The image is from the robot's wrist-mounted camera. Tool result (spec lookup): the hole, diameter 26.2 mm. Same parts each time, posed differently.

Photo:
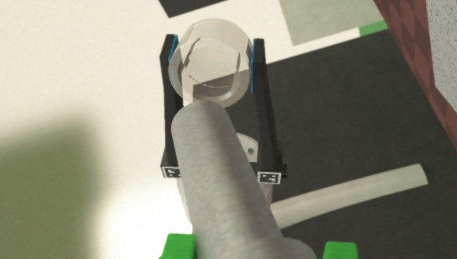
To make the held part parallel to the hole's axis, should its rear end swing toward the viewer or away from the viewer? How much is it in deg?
away, 9 deg
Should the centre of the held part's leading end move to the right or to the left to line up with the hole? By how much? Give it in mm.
left, 2.0 mm
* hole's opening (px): (209, 75)
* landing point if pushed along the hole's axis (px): (209, 89)
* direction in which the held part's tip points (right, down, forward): [-0.31, -0.44, 0.84]

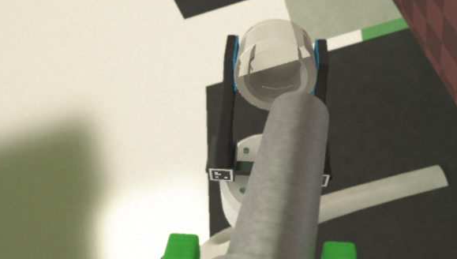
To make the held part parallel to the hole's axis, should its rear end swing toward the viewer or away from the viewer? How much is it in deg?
toward, 3 deg
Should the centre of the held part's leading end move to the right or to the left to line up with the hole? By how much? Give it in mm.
left, 10.3 mm
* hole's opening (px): (275, 77)
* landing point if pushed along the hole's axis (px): (297, 84)
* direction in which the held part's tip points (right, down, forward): [0.20, -0.53, 0.83]
